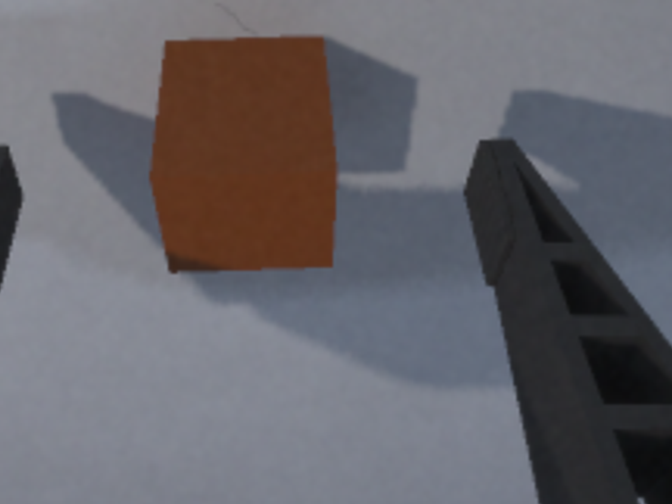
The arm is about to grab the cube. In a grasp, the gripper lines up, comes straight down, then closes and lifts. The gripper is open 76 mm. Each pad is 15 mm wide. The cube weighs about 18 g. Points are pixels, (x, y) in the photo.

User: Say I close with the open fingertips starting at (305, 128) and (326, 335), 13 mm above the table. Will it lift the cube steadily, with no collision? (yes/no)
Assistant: no
